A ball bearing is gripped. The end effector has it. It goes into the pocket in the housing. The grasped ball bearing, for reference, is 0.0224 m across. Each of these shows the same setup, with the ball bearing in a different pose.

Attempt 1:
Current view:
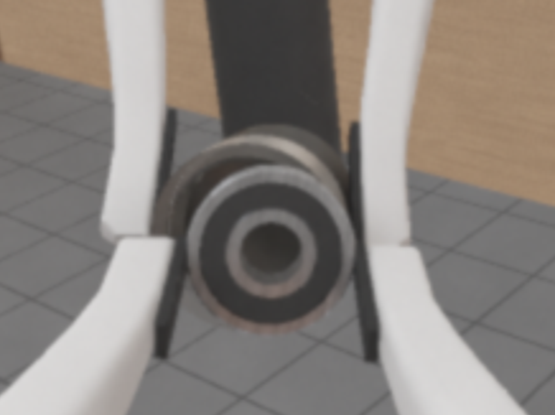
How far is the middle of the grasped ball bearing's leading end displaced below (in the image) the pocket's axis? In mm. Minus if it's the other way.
-0.2
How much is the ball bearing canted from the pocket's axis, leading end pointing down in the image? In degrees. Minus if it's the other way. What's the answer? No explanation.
+4
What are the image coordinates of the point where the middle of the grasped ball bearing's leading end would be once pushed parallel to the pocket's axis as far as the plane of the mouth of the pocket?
(276, 237)

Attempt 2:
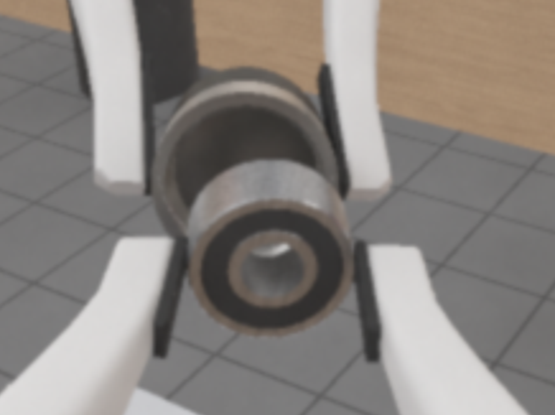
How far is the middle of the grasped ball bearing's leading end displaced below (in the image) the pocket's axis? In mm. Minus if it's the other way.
+4.0
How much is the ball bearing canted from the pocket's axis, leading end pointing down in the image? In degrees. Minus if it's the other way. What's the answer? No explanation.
-15
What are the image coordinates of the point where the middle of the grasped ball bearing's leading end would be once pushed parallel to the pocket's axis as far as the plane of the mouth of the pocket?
(266, 208)

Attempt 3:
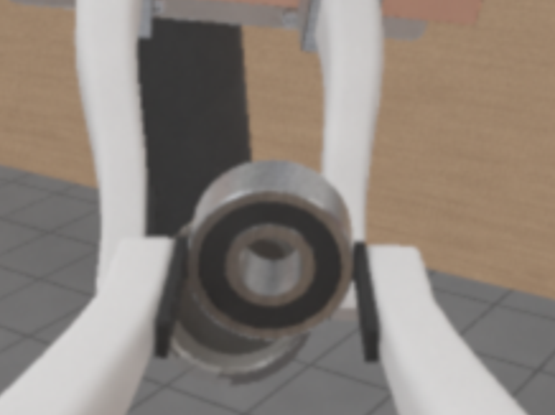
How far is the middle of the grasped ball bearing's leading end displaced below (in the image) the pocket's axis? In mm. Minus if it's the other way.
-13.9
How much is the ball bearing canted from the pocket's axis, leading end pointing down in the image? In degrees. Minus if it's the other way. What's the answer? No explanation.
-18
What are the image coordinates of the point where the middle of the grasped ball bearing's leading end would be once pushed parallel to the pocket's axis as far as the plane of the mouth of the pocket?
(280, 215)

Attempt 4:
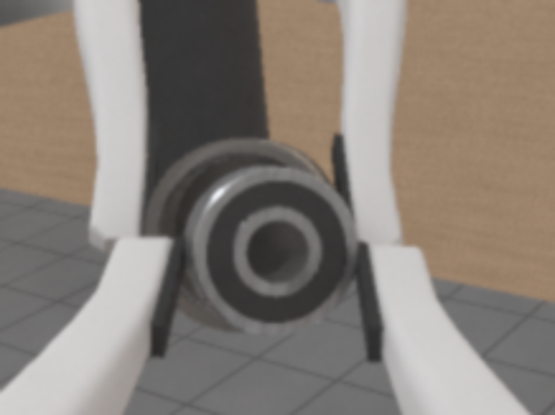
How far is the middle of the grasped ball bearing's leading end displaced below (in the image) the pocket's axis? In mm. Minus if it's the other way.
+1.1
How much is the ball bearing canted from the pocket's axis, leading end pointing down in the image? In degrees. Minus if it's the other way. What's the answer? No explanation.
0
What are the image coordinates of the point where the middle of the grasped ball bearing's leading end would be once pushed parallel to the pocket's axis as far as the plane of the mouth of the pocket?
(264, 243)

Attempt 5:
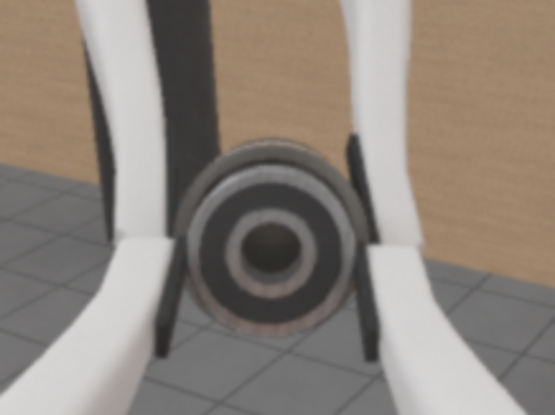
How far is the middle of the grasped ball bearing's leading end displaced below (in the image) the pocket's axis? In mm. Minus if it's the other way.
0.0
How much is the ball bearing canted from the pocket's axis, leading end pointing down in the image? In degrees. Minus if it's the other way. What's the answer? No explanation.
0
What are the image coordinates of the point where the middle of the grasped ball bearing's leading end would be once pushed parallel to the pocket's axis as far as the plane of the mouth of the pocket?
(271, 241)
